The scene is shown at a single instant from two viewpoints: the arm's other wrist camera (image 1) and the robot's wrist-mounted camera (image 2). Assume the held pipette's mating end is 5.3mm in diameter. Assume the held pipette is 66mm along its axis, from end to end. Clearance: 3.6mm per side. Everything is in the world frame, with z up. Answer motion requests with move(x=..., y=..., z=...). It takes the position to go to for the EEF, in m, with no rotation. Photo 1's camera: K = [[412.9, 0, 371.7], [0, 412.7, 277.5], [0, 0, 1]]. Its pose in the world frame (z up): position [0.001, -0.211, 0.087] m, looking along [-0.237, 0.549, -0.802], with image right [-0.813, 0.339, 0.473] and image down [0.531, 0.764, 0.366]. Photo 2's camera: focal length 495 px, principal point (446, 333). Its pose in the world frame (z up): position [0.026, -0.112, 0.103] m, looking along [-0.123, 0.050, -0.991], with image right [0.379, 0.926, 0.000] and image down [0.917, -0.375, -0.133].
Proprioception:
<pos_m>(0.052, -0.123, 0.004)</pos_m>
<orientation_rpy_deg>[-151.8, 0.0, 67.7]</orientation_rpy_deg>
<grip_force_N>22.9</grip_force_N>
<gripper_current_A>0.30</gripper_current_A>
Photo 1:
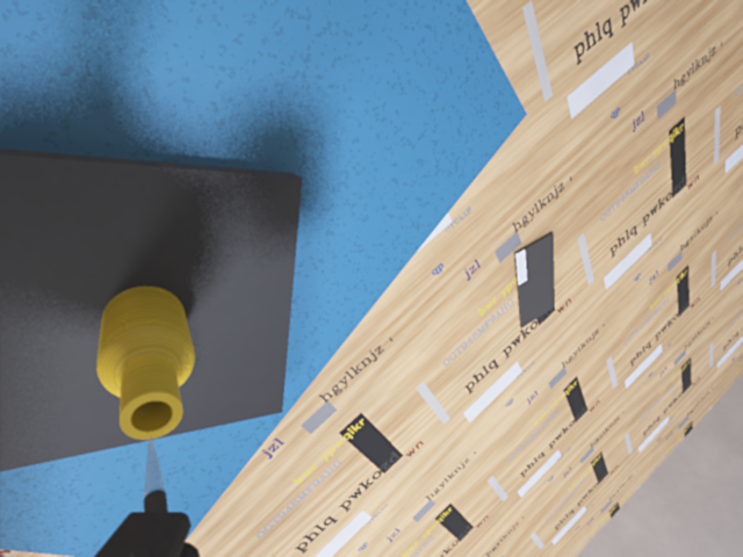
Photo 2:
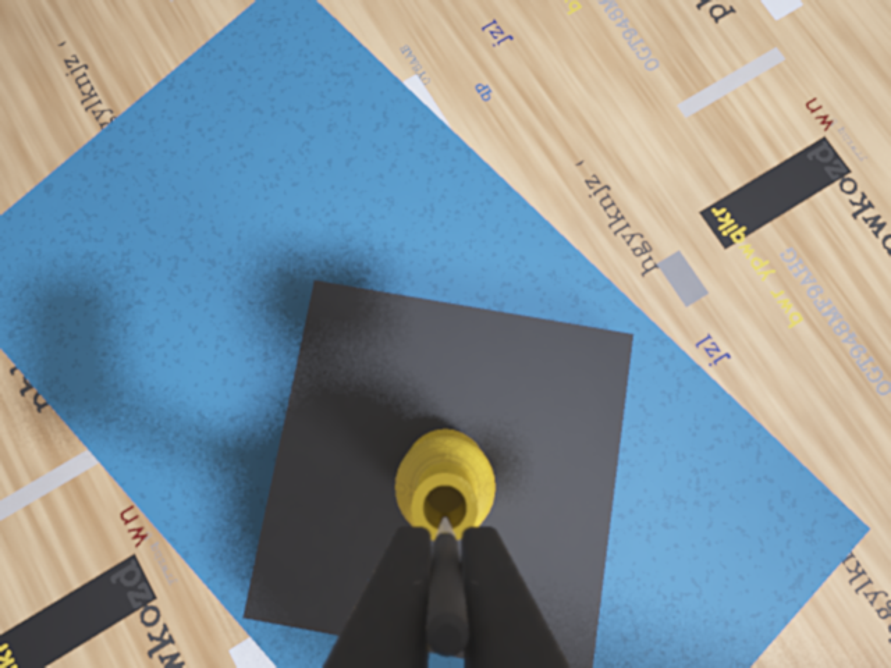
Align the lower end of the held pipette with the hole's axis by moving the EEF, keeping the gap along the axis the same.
move(x=0.051, y=-0.123, z=0.004)
